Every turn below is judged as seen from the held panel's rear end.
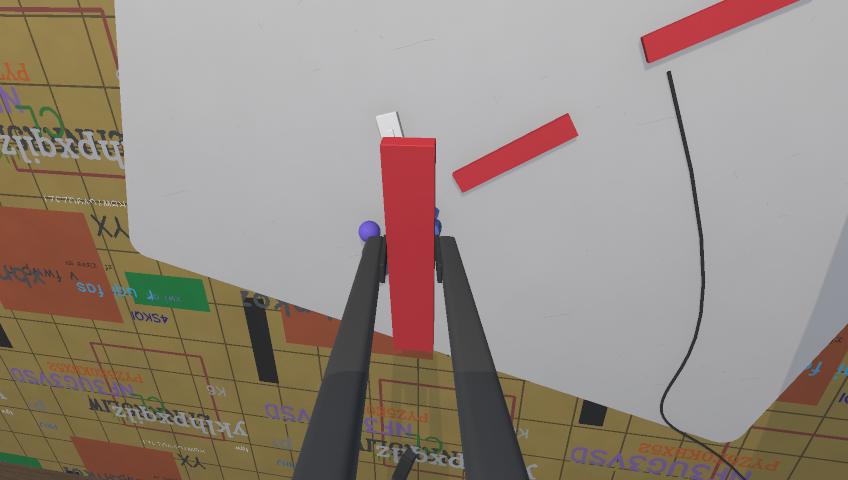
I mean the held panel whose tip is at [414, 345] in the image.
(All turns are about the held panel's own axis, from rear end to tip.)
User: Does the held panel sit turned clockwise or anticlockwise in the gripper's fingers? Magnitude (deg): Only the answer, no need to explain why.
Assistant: 6° clockwise
